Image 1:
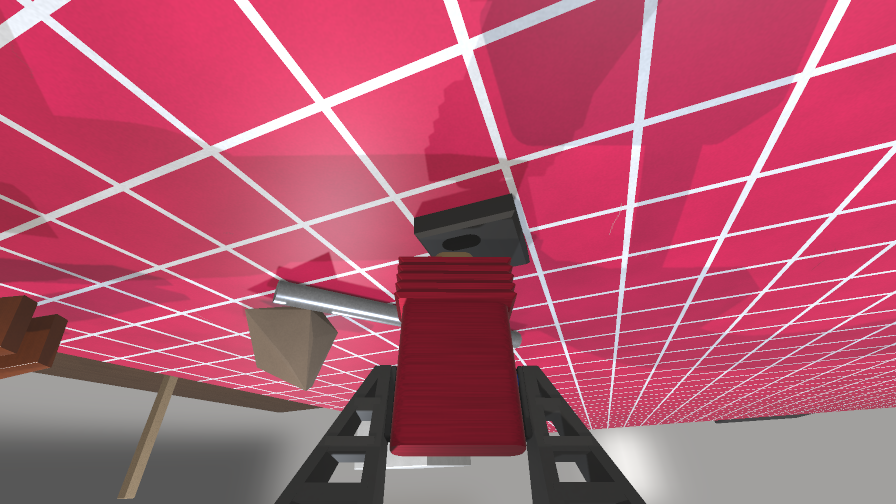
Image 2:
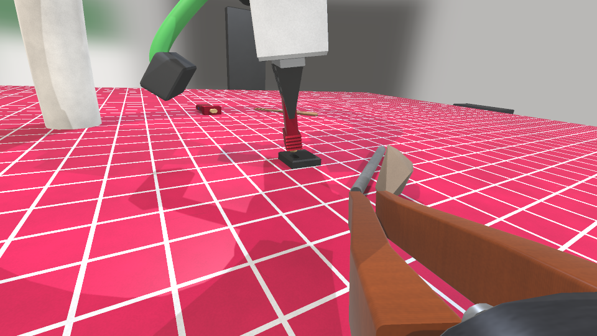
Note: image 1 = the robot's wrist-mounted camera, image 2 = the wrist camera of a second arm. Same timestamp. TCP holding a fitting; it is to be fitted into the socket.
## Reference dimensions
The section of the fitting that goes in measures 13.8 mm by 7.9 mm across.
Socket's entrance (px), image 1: (461, 242)
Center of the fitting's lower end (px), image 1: (453, 258)
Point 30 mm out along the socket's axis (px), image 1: (466, 321)
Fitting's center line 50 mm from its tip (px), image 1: (457, 412)
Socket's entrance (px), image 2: (294, 156)
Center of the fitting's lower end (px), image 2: (293, 150)
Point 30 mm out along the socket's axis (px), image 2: (295, 129)
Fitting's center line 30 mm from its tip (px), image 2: (290, 122)
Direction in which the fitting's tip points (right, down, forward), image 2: [0.08, 0.91, 0.41]
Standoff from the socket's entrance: 8 mm
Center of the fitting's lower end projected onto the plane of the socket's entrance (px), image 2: (292, 157)
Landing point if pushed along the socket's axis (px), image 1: (452, 239)
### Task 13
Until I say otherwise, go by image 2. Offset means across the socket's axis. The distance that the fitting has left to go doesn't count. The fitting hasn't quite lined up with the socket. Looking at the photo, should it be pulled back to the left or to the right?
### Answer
It should be pulled back to the right.
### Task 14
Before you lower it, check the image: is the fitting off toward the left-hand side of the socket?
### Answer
Yes
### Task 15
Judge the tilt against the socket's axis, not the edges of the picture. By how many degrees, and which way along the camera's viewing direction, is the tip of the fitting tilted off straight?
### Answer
3° away from the camera
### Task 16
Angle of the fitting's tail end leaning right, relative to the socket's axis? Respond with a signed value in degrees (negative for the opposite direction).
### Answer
-8
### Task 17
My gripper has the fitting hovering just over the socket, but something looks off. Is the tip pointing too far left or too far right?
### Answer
Too far right.
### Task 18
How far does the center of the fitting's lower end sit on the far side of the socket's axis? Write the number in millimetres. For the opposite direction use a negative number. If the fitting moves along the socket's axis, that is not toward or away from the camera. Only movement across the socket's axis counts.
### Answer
-3
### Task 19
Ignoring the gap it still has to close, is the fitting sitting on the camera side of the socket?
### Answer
Yes
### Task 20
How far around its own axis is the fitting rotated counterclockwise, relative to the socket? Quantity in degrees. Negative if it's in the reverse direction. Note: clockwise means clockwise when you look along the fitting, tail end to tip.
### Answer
-20
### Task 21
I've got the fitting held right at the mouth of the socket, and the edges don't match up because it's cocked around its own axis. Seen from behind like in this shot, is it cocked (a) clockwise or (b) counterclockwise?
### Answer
a
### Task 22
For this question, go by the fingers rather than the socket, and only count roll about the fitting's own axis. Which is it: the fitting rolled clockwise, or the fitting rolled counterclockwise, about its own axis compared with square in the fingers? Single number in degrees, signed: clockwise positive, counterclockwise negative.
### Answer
0
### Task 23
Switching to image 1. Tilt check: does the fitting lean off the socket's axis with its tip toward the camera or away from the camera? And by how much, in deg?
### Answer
Away, 9°
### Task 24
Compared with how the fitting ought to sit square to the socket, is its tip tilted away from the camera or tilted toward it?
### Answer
Away from the camera
